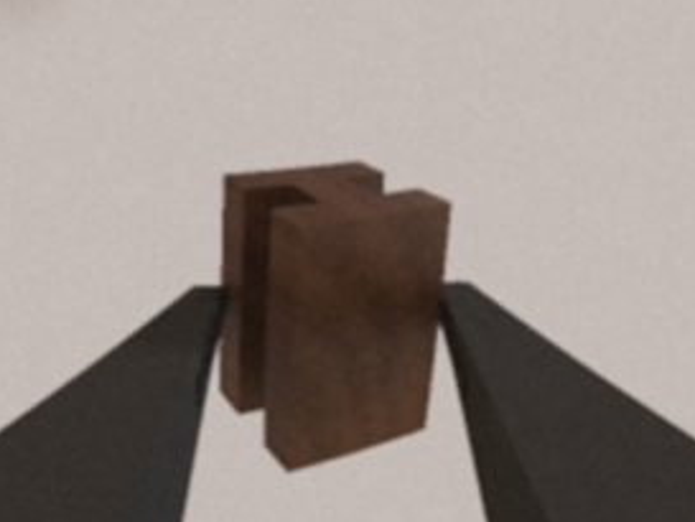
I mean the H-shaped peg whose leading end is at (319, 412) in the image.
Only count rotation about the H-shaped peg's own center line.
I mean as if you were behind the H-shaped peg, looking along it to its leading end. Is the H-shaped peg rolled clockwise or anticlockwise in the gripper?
Anticlockwise
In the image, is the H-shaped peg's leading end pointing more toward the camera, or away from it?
Away
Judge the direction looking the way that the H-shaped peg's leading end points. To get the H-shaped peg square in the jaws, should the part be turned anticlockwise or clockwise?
Clockwise
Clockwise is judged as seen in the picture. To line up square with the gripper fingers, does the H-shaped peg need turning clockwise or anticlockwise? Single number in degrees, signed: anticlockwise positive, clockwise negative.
-30.2
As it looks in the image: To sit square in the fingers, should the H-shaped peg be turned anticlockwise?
No
